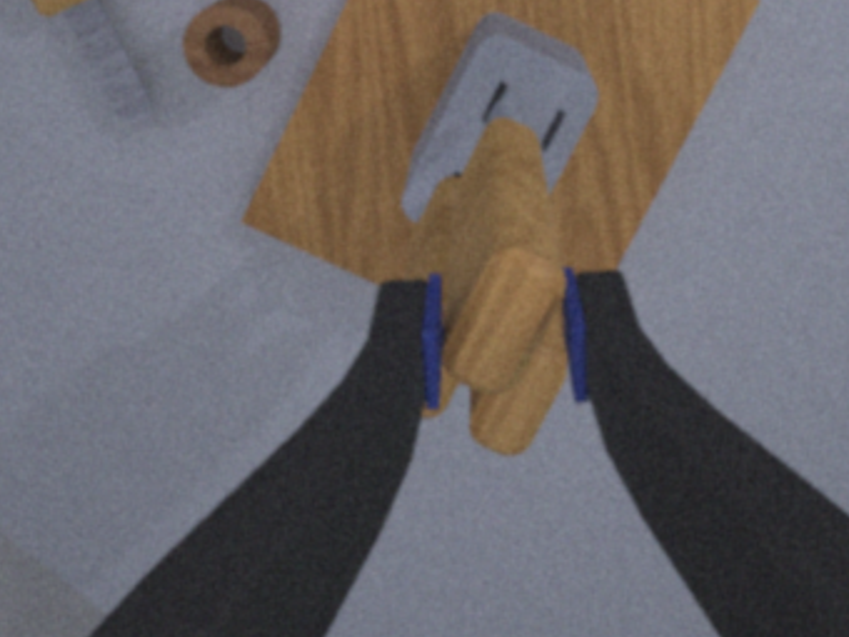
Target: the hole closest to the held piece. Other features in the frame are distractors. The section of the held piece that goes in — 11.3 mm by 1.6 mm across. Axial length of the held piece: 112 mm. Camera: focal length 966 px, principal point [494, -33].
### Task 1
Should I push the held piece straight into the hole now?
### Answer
Yes. It's lined up and straight, so push it straight in.
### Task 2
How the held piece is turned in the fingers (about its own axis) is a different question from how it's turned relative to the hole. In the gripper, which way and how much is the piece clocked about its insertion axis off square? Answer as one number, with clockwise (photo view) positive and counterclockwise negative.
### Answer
29°
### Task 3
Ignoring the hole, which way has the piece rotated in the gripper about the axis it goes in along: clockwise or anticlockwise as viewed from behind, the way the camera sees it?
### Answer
clockwise
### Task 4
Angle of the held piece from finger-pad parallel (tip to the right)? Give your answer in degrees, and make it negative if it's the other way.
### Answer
0
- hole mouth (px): [494, 103]
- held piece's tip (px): [493, 110]
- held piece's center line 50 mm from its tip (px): [496, 178]
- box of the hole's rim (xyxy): [480, 81, 508, 124]
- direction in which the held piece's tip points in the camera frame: [-0.02, -0.13, 0.99]
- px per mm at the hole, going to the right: 3.7
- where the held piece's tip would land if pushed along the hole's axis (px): [493, 102]
